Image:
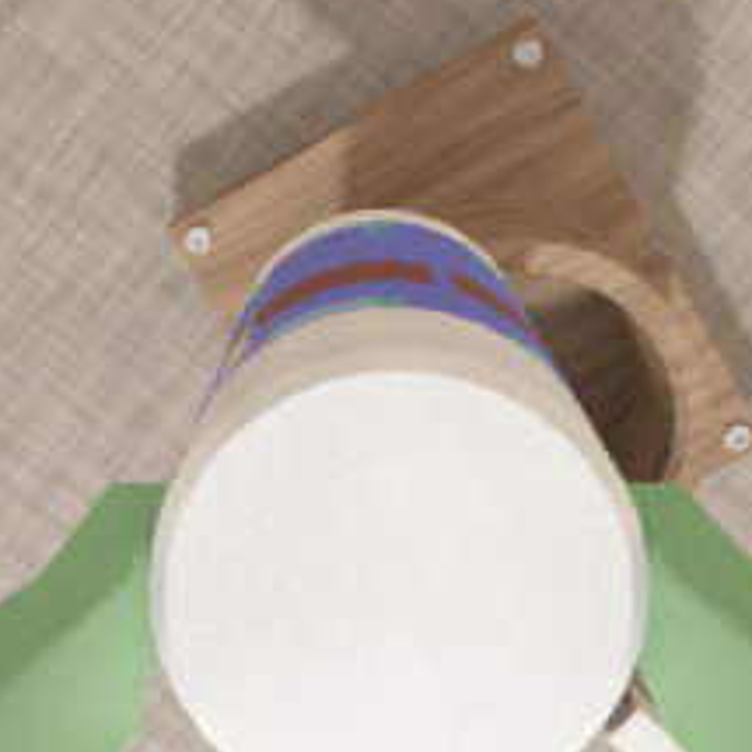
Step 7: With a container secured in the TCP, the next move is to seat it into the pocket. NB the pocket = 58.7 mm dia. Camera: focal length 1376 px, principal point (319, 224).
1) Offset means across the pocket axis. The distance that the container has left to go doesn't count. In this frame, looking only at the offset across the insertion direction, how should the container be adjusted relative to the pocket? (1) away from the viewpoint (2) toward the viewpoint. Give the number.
1

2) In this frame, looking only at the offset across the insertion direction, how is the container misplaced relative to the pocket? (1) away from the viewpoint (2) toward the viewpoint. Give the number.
2

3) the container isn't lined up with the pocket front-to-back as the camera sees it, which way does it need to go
back, away from the camera

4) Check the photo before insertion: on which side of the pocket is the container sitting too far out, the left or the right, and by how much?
The left, 21.2 mm

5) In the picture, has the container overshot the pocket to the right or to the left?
It has overshot to the left.

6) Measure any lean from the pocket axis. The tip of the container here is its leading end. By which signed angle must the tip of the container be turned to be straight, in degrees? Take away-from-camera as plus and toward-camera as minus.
-2°
